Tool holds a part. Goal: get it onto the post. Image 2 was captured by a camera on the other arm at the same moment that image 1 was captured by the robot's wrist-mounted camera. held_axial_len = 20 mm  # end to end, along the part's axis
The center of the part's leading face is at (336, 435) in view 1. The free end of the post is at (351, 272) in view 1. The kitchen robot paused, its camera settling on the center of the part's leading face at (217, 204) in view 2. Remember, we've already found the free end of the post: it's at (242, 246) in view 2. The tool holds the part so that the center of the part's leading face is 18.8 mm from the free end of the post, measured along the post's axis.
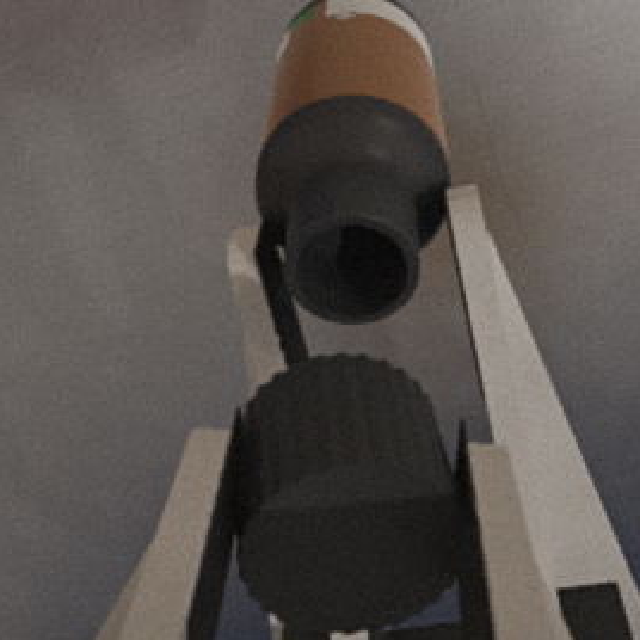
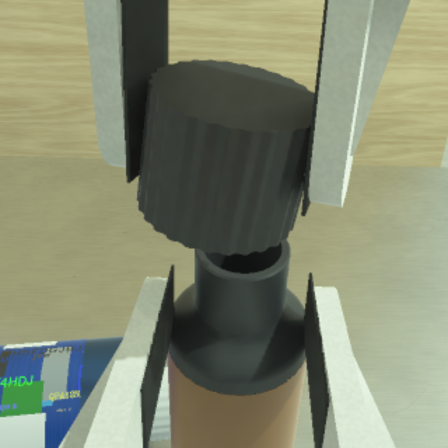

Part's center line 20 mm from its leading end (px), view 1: (354, 553)
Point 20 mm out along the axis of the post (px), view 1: (350, 366)
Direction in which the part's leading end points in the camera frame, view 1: [-0.10, -0.45, 0.89]
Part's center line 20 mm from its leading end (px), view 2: (238, 92)
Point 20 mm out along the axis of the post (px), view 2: (247, 161)
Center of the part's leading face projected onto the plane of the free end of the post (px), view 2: (215, 287)
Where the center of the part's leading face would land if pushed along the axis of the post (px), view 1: (339, 343)
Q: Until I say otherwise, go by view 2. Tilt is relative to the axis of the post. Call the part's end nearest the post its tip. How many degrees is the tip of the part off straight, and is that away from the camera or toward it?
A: 3°, toward the camera
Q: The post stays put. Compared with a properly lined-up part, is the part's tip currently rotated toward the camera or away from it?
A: The tip is rotated 3° toward the camera.
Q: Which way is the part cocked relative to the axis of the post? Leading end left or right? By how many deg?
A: Left, 8 degrees
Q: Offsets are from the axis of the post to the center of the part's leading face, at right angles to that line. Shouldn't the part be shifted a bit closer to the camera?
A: No
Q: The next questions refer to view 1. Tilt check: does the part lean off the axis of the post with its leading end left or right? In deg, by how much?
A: Left, 7 degrees
